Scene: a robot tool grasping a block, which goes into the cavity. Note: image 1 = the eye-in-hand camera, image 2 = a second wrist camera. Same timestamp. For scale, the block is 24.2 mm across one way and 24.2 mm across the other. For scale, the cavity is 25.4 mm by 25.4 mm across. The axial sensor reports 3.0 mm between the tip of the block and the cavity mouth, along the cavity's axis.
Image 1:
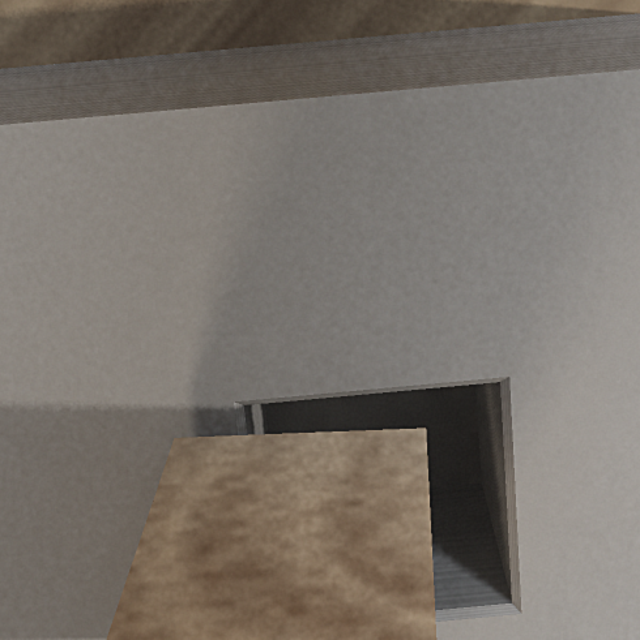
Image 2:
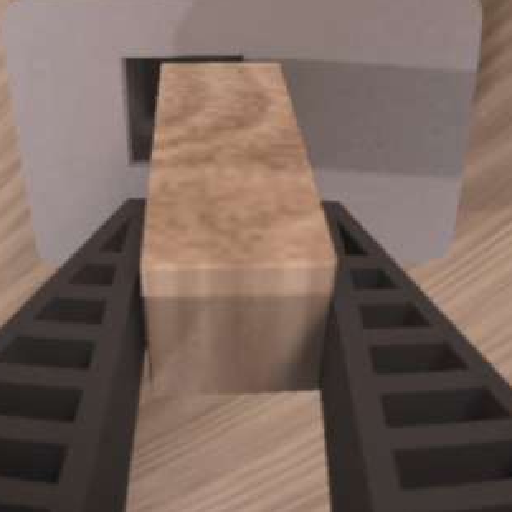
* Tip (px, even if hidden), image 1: (308, 541)
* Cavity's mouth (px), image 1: (382, 511)
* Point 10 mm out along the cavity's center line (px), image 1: (388, 562)
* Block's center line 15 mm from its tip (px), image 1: (298, 627)
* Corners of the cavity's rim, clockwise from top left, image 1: (243, 408), (501, 385), (513, 607), (270, 630)
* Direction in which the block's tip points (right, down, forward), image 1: [0.01, -0.34, 0.94]
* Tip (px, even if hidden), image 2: (220, 115)
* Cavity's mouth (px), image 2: (185, 112)
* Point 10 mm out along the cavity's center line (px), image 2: (182, 134)
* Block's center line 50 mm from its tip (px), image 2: (231, 258)
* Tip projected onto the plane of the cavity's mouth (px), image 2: (220, 108)
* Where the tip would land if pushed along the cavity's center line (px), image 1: (308, 526)
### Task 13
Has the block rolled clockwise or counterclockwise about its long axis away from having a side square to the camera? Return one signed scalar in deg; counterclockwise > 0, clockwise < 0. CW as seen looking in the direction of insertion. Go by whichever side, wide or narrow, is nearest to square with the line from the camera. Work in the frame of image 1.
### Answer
9.4
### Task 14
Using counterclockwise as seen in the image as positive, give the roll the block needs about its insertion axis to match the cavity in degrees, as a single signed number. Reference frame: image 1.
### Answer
1.7
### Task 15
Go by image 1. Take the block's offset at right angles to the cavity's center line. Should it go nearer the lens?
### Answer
Yes
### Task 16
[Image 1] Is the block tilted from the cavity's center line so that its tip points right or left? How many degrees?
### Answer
Right, 3.3 degrees
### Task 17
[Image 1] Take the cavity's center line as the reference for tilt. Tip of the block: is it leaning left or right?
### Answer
Right.
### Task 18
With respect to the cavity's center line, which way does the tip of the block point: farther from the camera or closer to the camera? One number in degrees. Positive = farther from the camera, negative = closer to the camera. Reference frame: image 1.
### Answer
-0.1
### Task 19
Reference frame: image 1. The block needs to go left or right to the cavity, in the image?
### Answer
Right
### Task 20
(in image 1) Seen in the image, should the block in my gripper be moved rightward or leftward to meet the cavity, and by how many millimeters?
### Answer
Rightward, 7.6 mm
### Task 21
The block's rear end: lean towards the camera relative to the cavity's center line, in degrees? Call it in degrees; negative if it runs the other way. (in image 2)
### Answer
0.4
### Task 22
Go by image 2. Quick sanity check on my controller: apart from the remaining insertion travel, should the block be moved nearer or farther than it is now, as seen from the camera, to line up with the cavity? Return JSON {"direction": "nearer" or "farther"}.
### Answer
{"direction": "farther"}
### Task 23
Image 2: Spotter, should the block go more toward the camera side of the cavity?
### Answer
No
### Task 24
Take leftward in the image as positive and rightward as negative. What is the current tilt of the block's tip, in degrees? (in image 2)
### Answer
3.3°
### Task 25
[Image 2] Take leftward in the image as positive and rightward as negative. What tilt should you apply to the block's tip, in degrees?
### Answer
-3.3°
